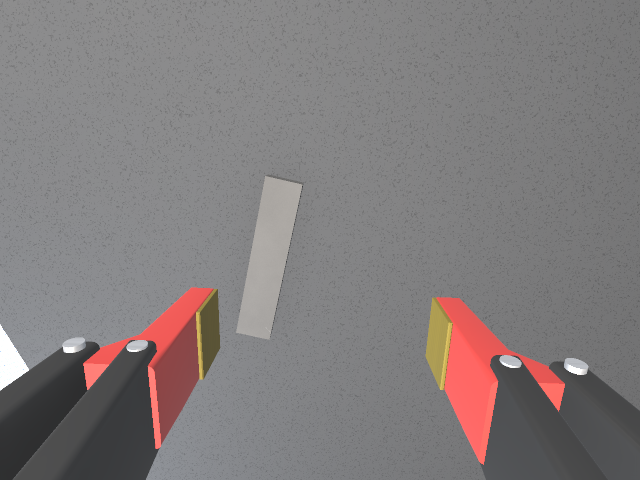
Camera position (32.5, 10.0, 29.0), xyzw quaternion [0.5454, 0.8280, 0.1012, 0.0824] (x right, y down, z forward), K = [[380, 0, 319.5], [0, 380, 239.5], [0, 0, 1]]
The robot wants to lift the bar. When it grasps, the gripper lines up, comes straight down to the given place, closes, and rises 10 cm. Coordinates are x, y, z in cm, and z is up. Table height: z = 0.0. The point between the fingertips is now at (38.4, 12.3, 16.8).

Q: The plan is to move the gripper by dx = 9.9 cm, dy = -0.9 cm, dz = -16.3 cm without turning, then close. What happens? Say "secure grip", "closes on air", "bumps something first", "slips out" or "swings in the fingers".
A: secure grip

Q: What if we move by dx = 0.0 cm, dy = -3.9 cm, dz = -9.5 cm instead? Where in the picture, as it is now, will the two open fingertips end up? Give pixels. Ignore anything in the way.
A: (202, 220) and (327, 224)

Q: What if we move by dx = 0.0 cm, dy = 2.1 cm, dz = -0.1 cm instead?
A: (274, 339) and (480, 347)
